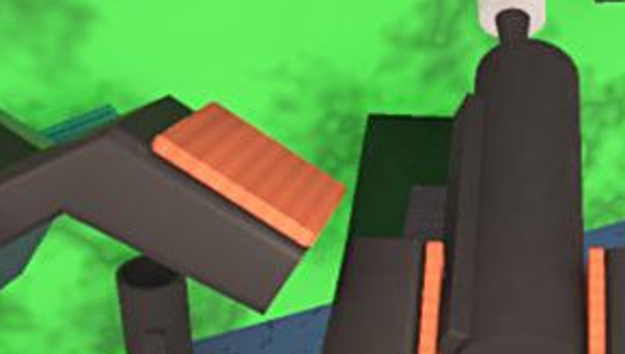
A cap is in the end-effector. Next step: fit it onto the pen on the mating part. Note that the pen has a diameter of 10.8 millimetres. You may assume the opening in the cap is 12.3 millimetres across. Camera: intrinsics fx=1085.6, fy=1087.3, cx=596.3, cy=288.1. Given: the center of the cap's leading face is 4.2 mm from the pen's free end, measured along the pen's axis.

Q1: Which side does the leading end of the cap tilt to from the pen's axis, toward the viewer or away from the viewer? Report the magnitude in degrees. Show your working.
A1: If it were straight, the cap would be seen about 56° from end-on
It's seen about 38° from end-on
Its tail end leans 56 - 38 = 18° toward the viewer, so its leading end points away from the viewer
Answer: 18° away

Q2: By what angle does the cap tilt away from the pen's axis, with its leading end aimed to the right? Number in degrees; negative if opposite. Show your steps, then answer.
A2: Leading end at (527, 80)
30 mm back along its center line: (523, 230)
If it were straight, that would be at (536, 271)
The difference has a component of 11.2 px to the left
At about 7.75 px/mm, that's 11.2 / 7.75 = 1.4 mm
Its tail end leans asin(1.4 / 30) = 3° that way, so its leading end points to the right
Answer: 3

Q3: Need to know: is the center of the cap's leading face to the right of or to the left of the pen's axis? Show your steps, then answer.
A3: Leading end at (527, 80), pen at (514, 56)
Gap along the axis ≈ 4.2 mm
Pushed straight on, it lands at (526, 55)
Its miss has a component of 12.1 px to the right
Scale that way ≈ 6.91 px/mm
Offset = 12.1 / 6.91 = 1.8 mm
Answer: Right

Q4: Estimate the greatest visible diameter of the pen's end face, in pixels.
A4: 22

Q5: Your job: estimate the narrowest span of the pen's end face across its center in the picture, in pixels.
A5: 13

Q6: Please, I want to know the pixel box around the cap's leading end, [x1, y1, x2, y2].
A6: [474, 36, 579, 120]

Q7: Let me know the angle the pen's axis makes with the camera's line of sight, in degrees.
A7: 55

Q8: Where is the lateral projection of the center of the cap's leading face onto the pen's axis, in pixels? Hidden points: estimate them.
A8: (515, 81)
